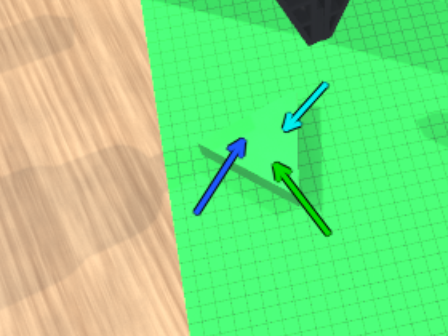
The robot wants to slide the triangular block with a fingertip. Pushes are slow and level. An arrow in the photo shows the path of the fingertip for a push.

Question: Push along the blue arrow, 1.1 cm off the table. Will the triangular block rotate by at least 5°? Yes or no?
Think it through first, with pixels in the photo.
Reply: The push goes from (196, 212) to (242, 141).
In the photo, it goes mostly up.
The center of mass is at (265, 147).
The push's line passes left of the center of mass.
Pushing up, left of the center of mass, turns it clockwise.
Answer: Yes
